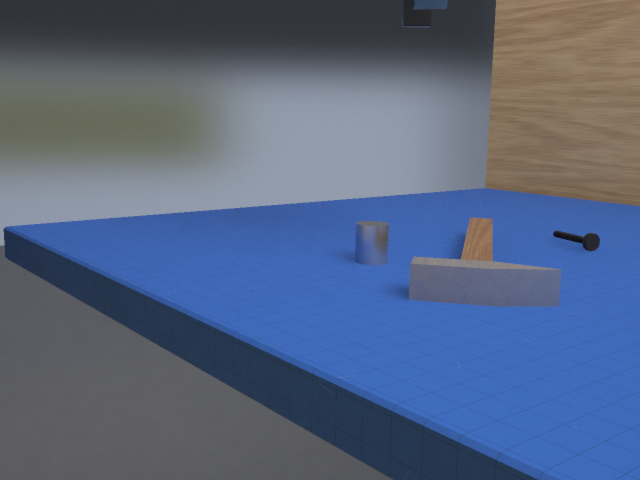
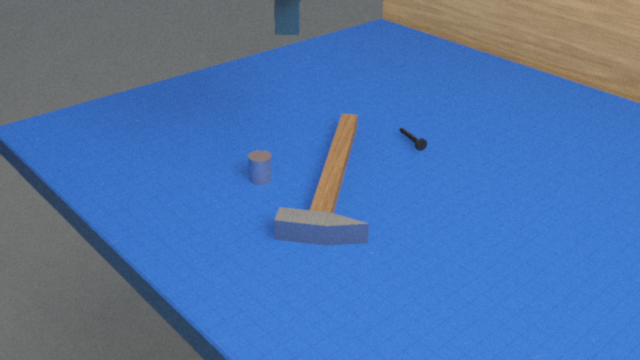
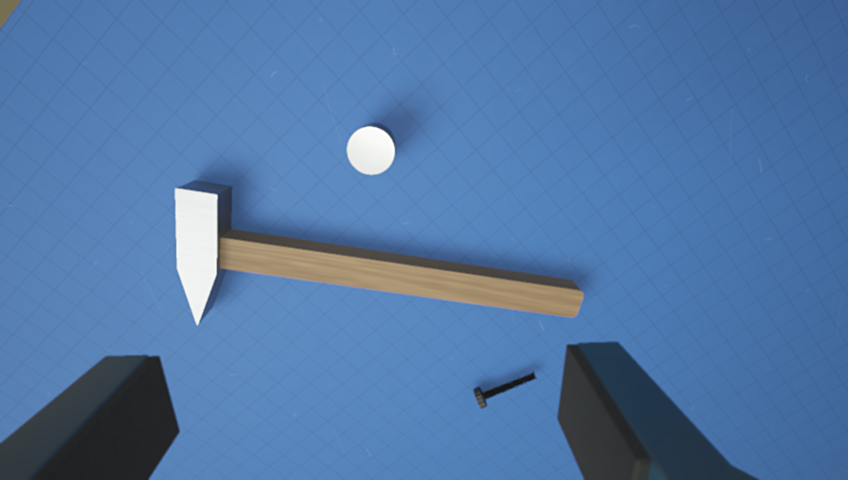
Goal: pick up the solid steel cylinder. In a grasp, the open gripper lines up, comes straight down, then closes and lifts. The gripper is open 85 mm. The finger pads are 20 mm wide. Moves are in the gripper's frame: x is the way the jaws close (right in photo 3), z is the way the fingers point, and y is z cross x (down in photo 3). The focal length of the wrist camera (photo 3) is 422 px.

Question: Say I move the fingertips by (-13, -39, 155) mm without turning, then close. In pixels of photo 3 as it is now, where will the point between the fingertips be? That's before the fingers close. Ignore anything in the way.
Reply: (365, 130)

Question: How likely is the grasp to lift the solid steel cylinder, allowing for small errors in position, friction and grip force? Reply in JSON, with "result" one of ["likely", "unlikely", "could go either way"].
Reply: {"result": "likely"}
